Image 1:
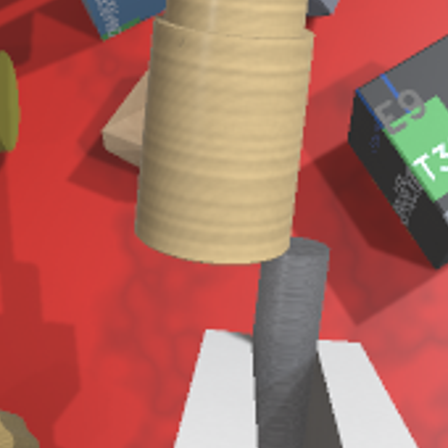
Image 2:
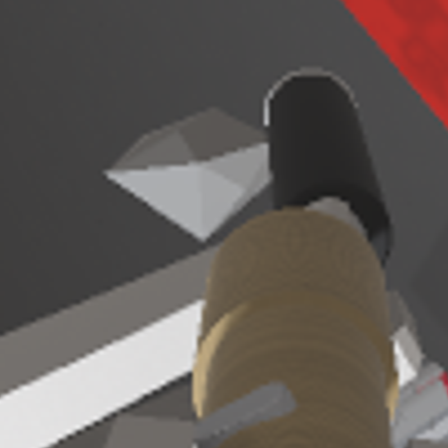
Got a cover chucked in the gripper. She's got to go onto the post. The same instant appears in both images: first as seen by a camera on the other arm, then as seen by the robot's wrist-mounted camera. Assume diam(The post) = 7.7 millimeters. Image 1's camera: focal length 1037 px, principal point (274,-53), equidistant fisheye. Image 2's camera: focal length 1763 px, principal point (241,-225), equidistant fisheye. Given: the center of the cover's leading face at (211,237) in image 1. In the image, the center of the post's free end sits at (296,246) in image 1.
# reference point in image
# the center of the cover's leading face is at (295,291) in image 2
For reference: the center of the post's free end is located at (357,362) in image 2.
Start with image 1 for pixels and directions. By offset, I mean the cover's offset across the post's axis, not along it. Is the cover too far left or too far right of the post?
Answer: left
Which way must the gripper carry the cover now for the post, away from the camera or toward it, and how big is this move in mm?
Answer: Away from the camera, 2.1 mm.
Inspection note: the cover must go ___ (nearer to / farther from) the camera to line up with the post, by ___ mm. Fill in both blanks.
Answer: Farther from, 2.1 mm
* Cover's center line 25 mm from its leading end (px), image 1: (234,20)
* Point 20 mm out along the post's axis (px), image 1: (317,76)
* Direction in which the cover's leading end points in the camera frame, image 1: [-0.11, 0.99, 0.05]
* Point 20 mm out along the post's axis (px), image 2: (372,440)
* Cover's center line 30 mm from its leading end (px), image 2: (295,412)
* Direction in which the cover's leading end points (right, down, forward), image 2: [0.03, -0.05, 1.00]
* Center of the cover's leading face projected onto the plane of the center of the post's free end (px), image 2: (295,290)
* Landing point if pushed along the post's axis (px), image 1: (211,242)
